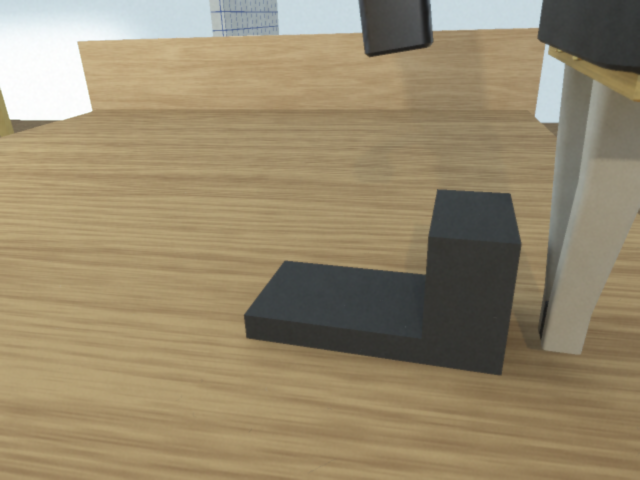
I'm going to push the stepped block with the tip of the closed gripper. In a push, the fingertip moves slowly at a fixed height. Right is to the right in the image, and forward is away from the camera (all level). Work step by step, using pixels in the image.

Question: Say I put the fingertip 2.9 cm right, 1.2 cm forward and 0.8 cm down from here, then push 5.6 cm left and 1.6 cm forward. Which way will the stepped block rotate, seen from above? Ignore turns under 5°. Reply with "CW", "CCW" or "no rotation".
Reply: Center of mass: [421, 286]
Path: [610, 337] to [473, 320]
Looking along the push, its line passes 0.2 cm right of the center of mass.
That leaves almost no lever to turn it.
Answer: no rotation
